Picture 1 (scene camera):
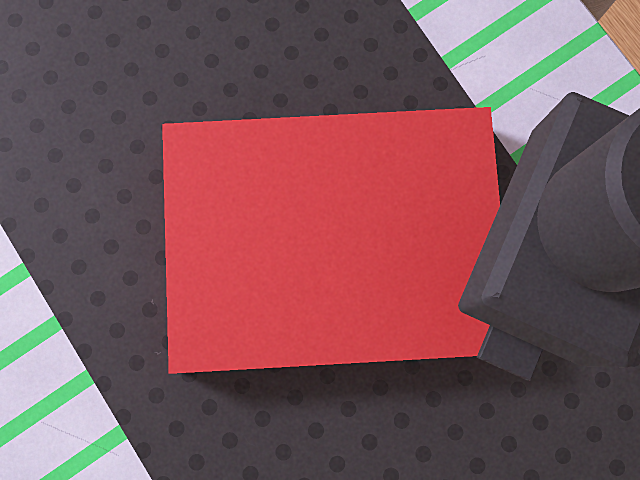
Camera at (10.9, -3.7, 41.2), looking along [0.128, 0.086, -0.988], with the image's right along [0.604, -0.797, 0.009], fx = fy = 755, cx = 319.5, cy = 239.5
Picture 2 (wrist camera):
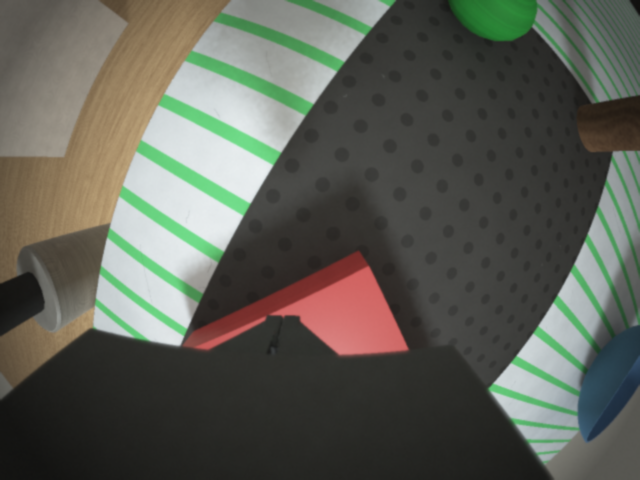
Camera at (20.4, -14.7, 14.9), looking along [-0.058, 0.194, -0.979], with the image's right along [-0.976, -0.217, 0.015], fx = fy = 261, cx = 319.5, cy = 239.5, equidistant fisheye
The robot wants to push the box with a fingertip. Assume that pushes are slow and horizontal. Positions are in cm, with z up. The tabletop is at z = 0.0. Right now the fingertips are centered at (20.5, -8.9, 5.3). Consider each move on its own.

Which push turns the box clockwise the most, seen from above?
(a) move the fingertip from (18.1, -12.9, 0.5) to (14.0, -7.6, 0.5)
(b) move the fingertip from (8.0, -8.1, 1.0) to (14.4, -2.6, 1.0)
(a)

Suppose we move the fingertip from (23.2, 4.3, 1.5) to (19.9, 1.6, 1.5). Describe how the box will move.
It slides along with almost no turn.

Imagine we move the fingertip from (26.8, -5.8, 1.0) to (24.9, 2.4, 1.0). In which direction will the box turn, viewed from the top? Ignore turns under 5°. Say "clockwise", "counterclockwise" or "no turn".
counterclockwise
